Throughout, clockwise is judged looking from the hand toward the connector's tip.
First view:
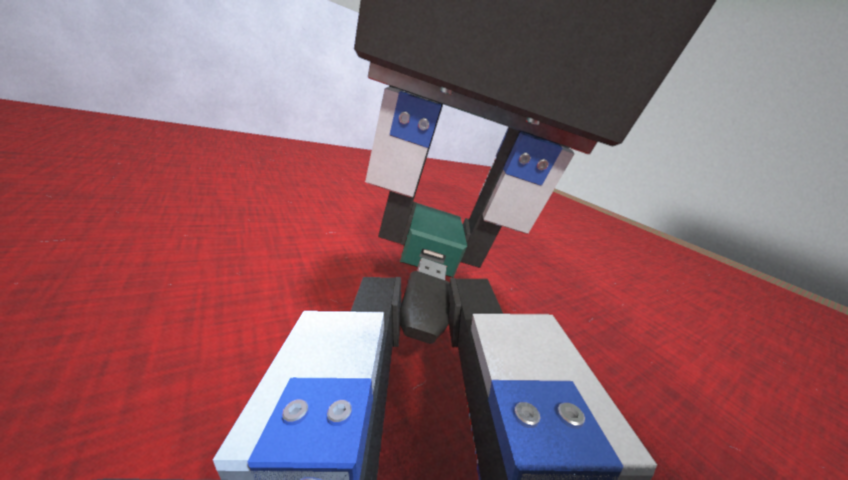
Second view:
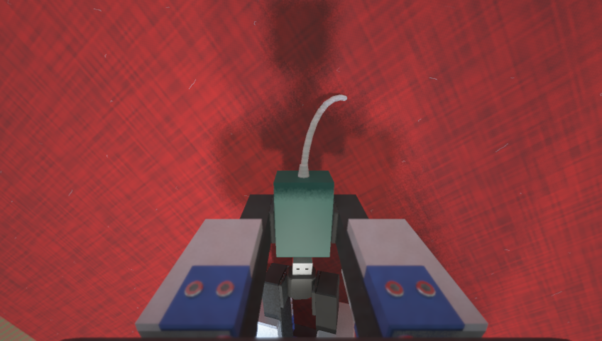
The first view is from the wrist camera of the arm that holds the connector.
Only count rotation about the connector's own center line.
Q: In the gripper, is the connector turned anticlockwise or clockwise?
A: clockwise
